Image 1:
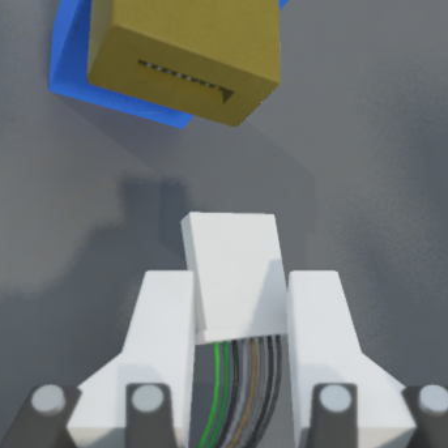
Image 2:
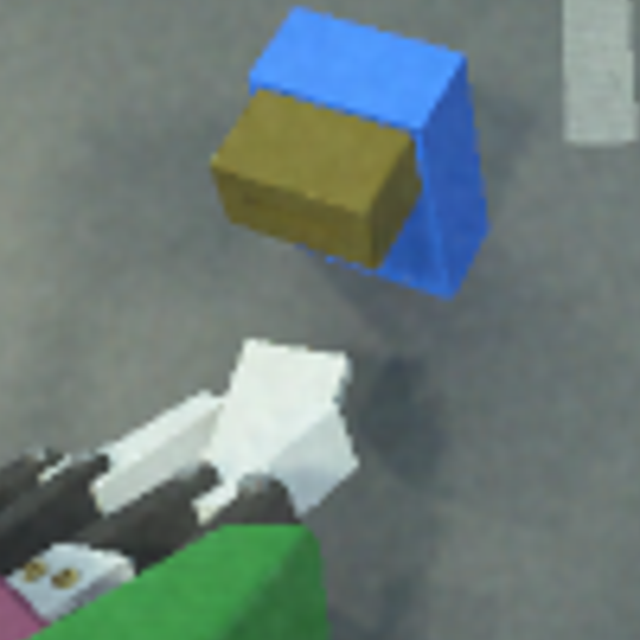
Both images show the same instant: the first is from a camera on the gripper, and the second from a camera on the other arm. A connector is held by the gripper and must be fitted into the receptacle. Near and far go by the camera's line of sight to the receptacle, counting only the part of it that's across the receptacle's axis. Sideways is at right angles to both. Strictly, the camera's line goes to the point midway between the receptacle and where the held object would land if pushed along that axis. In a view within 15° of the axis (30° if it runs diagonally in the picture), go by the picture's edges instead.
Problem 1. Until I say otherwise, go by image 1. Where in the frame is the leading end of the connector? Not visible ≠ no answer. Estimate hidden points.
[228, 216]
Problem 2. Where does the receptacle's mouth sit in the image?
[183, 83]
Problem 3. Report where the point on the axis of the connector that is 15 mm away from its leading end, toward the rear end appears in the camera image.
[239, 289]
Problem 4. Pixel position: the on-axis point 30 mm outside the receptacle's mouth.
[180, 231]
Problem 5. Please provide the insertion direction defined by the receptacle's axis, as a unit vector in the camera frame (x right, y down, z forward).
[0.00, -0.98, 0.22]
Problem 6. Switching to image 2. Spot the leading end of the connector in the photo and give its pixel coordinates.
[299, 353]
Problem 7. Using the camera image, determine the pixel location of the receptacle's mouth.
[293, 219]
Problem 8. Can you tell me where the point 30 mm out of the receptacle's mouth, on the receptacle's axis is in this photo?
[214, 349]
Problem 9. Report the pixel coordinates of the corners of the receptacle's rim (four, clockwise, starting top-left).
[245, 195], [337, 226], [341, 242], [250, 212]
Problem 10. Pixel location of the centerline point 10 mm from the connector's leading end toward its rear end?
[283, 402]
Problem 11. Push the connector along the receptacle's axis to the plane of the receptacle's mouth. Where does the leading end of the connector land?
[356, 254]
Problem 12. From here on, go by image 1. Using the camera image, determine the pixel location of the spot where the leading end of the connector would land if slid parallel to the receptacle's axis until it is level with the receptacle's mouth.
[228, 114]
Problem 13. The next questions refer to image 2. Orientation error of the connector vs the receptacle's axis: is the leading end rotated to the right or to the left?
left
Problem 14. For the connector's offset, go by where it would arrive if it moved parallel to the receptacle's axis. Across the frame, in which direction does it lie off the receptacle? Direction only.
right
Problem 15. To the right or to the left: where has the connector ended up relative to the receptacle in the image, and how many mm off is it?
To the right, 13.3 mm
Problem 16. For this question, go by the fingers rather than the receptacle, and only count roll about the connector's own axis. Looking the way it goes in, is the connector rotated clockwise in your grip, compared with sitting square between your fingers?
Yes
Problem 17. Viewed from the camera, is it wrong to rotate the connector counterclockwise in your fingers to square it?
No
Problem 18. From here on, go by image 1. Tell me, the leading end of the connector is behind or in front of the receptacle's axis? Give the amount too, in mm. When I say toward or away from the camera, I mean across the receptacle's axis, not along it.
9.8 mm behind
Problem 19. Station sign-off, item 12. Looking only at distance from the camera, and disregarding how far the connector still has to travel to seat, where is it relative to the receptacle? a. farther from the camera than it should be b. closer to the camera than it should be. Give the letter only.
a
